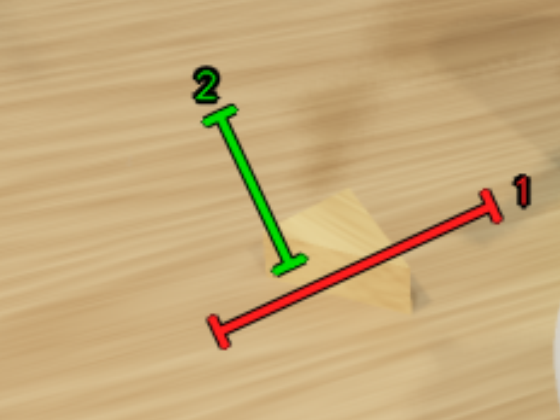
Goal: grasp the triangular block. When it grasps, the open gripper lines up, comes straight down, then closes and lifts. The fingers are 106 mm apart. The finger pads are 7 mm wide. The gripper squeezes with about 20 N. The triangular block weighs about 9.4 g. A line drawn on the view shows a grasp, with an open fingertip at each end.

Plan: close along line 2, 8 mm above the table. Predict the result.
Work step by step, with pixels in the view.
Open fingertips: [219, 115] and [289, 264]
Way in: a finger hits the triangular block at [304, 242].
Answer: A finger hits the triangular block on the way in.
